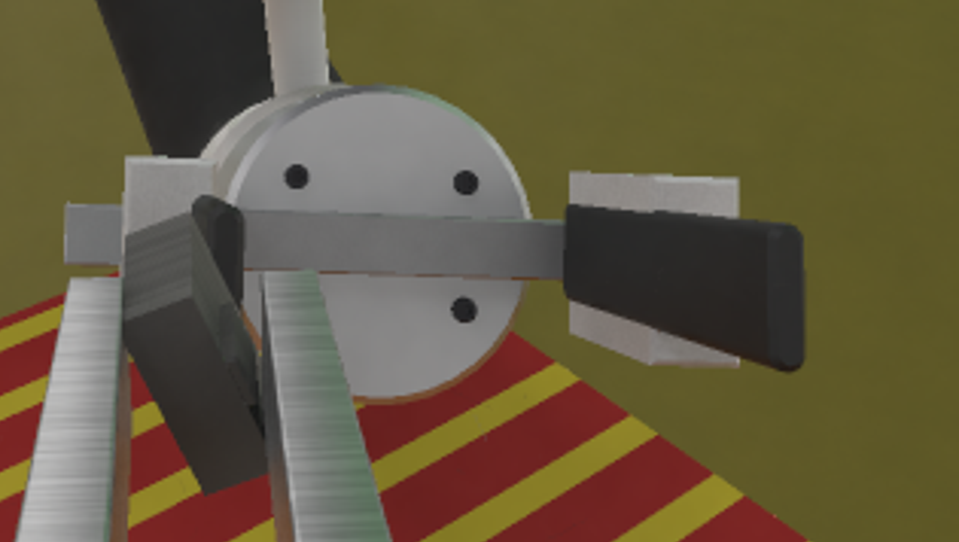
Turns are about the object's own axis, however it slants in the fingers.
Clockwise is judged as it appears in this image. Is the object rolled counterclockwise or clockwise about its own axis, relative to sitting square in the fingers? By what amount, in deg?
counterclockwise, 21°
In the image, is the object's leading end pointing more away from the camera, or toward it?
away
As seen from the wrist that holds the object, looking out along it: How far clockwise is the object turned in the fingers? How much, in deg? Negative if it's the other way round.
-21
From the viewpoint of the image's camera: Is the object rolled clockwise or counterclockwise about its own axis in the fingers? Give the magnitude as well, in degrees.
counterclockwise, 21°
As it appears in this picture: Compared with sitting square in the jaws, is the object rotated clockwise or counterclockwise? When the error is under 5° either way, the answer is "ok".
counterclockwise
